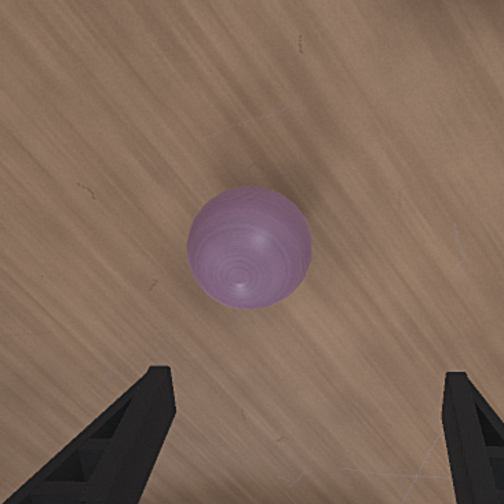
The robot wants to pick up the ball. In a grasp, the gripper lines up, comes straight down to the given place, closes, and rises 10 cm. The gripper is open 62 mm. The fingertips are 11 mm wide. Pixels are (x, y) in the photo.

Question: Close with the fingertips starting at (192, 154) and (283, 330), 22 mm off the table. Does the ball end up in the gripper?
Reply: Yes.
